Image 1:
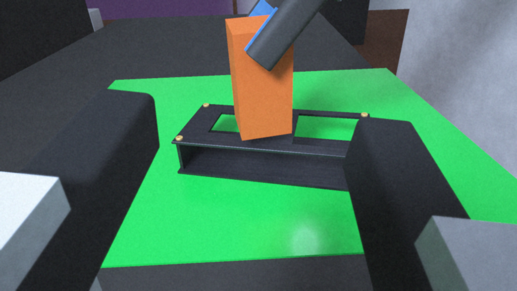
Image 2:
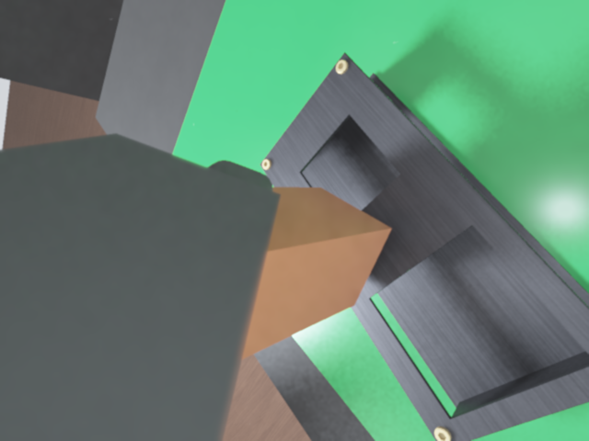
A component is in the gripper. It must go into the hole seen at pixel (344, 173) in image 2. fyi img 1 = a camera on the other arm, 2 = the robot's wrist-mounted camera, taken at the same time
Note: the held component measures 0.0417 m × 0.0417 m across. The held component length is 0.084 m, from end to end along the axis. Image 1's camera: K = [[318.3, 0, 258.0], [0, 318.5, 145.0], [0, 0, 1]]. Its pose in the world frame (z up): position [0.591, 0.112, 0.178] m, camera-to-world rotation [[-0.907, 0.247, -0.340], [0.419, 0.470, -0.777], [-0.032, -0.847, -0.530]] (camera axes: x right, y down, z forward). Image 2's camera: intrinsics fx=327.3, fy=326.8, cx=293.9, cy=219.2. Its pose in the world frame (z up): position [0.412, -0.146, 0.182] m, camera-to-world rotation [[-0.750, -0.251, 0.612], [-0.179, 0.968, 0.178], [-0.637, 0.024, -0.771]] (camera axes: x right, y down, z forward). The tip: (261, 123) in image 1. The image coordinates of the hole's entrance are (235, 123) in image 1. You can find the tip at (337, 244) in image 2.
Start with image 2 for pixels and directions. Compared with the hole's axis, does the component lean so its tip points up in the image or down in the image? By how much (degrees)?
Up, 2°
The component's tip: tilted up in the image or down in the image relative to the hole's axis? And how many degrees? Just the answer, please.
Up, 2°
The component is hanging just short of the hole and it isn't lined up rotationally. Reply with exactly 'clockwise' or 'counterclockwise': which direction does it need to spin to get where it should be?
clockwise
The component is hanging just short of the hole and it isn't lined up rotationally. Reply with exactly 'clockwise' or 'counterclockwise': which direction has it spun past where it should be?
counterclockwise
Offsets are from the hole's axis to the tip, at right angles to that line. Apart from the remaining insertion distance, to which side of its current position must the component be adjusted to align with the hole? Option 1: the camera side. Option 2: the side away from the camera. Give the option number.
2
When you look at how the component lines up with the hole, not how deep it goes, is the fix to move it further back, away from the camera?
Yes
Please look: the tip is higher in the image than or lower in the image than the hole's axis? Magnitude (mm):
Lower, 35.8 mm
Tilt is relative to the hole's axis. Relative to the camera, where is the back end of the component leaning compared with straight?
Away from the camera
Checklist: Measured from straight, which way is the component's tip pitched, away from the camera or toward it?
The tip is pitched 3° toward the camera.
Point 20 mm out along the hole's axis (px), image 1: (234, 104)
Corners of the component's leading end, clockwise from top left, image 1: (234, 115), (279, 109), (291, 133), (242, 140)
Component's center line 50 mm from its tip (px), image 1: (259, 68)
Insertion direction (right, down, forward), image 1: [0.03, 0.85, 0.53]
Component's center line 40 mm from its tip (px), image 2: (278, 257)
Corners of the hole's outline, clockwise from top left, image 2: (349, 114), (400, 174), (339, 230), (299, 172)
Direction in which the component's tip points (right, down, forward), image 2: [0.67, -0.07, 0.74]
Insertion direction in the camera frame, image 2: [0.64, -0.02, 0.77]
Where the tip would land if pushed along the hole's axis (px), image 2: (350, 242)
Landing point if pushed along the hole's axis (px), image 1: (262, 136)
